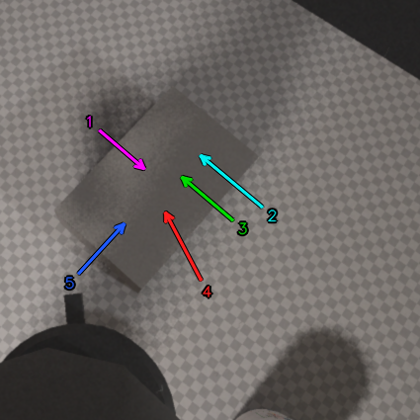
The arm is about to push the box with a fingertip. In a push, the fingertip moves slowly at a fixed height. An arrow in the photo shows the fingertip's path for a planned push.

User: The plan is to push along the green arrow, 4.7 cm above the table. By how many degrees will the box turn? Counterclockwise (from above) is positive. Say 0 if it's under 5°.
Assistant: 20
